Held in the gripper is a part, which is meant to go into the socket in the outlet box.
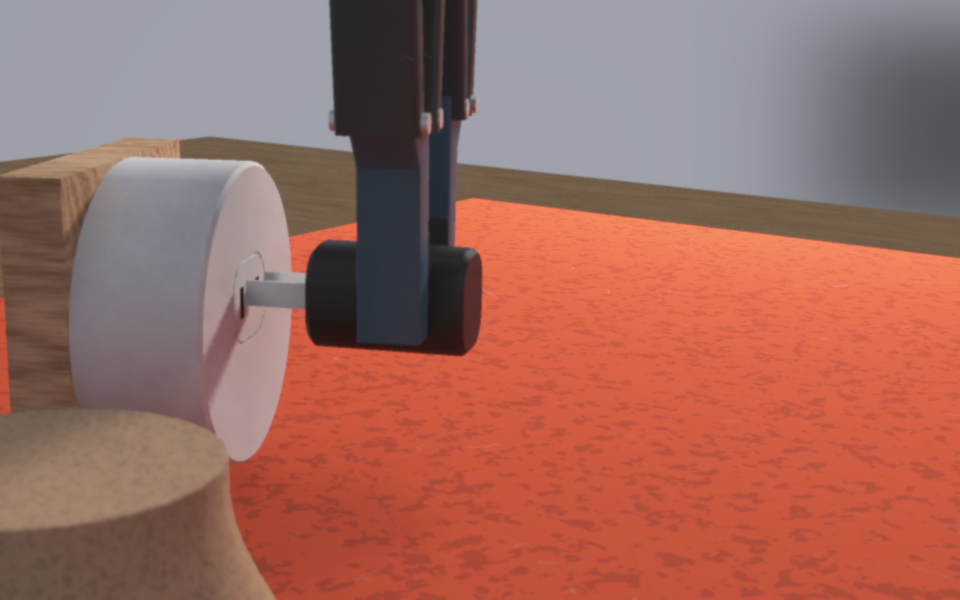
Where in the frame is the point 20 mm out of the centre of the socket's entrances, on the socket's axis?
[327, 301]

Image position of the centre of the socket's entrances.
[249, 297]

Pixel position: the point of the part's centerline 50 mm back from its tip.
[449, 300]

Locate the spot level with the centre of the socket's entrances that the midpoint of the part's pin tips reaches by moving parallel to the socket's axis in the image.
[247, 287]

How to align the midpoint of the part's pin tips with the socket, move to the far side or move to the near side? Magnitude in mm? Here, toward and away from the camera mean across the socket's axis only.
far side, 2.0 mm

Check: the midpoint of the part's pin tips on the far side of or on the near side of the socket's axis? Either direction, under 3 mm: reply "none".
none

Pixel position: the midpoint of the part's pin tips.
[255, 287]

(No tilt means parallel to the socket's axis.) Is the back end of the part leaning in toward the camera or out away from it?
toward

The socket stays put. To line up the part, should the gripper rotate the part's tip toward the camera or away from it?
Rotate the tip 3° toward the camera.

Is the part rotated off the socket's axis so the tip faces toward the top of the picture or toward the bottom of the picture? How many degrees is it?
up, 1°

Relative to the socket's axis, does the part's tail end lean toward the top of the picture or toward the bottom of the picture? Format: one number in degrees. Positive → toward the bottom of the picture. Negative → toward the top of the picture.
+1

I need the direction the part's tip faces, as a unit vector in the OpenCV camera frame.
[-0.98, -0.06, 0.19]

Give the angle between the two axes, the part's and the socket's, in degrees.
3°

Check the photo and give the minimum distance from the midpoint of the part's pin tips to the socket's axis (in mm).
3.2 mm
